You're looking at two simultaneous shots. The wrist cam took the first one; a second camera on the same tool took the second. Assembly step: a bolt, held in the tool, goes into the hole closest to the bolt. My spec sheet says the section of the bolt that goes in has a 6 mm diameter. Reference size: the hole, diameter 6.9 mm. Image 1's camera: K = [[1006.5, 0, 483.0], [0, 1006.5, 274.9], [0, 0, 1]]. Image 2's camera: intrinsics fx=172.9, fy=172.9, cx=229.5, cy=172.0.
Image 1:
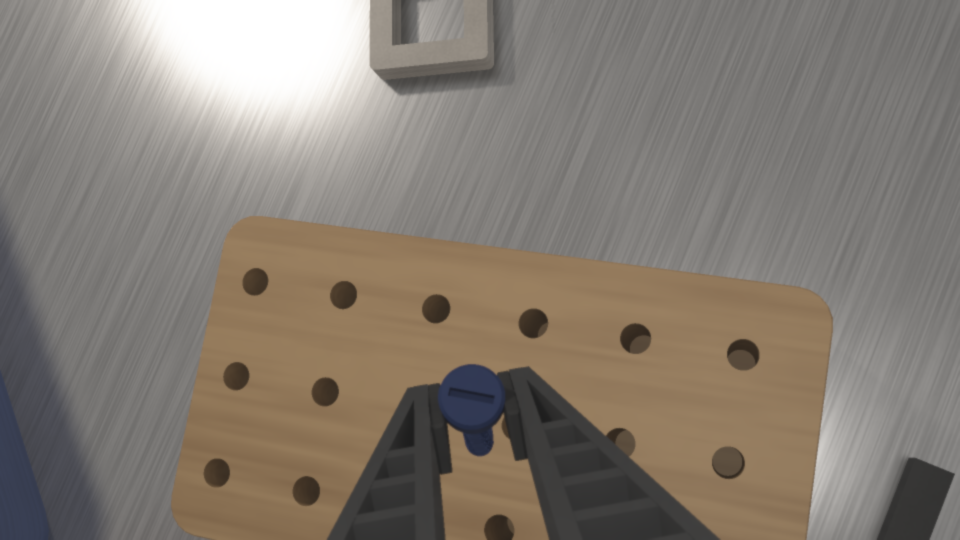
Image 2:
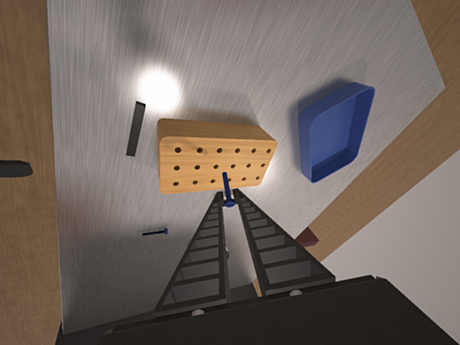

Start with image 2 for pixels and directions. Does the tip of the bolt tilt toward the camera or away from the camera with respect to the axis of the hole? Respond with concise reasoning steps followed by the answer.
Tip at (224, 173)
30 mm back along its center line: (228, 195)
If it were straight, that would be at (234, 191)
The difference has a component of 1.8 px away from the camera
At about 0.61 px/mm, that's 1.8 / 0.61 = 3.0 mm
Its rear end leans asin(3.0 / 30) = 6° that way, so its tip points toward the camera
Final answer: toward
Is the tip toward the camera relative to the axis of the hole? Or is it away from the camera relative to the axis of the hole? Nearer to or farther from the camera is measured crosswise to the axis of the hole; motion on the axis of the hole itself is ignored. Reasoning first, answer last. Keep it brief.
Tip at (224, 173), hole at (216, 166)
Gap along the axis ≈ 19.0 mm
Pushed straight in, it lands at (219, 163)
Its miss has a component of 1.2 px toward the camera
Scale that way ≈ 0.61 px/mm
Offset = 1.2 / 0.61 = 2.0 mm
Final answer: toward
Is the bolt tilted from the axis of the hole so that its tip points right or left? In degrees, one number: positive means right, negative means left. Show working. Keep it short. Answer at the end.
Tip at (224, 173)
30 mm back along its center line: (228, 195)
If it were straight, that would be at (234, 191)
The difference has a component of 7.2 px left
At about 0.97 px/mm, that's 7.2 / 0.97 = 7.4 mm
Its rear end leans asin(7.4 / 30) = 14° that way, so its tip points right
Final answer: +14
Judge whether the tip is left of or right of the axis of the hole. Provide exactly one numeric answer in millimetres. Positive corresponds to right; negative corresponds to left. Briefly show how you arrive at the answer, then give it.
Tip at (224, 173), hole at (216, 166)
Gap along the axis ≈ 19.0 mm
Pushed straight in, it lands at (219, 163)
Its miss has a component of 4.3 px right
Scale that way ≈ 0.81 px/mm
Offset = 4.3 / 0.81 = 5.3 mm
Final answer: +5.3
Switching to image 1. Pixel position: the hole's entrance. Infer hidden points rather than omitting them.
(516, 425)
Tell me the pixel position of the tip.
(479, 442)
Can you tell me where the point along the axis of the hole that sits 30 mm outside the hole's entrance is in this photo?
(487, 422)
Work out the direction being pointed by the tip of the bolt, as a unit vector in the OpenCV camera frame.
[0.03, 0.35, 0.94]
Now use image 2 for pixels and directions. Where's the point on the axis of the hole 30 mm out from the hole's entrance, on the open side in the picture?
(224, 182)
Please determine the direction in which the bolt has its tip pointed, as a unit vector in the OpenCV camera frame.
[-0.15, -0.77, 0.62]
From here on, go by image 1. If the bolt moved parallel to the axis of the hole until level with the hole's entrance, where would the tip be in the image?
(498, 443)
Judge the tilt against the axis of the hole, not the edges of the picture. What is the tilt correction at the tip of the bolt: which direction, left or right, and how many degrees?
Right, 11°
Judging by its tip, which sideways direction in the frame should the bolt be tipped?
Right
